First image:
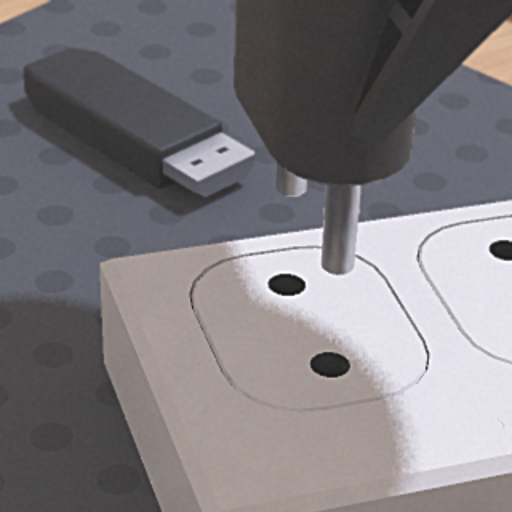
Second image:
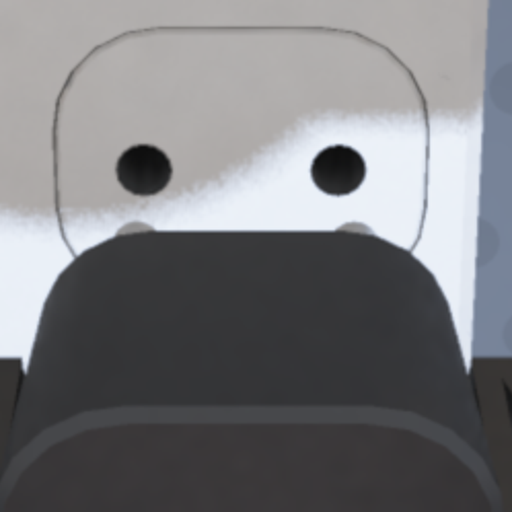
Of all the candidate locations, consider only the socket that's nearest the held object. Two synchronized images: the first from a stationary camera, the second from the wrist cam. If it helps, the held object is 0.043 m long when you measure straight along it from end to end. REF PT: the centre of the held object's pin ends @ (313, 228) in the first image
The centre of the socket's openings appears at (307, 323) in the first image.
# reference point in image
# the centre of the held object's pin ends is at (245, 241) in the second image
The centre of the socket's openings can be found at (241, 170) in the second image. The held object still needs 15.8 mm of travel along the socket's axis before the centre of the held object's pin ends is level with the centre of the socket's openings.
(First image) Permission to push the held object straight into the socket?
Yes. It's lined up and straight, so guide it straight in.
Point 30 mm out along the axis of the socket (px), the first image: (319, 137)
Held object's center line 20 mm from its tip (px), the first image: (322, 95)
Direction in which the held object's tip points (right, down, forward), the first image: [-0.07, 0.74, 0.67]
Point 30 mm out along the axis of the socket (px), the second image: (240, 317)
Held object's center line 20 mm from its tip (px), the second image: (246, 356)
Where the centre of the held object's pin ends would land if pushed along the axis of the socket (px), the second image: (245, 171)
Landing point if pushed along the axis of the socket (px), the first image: (307, 321)
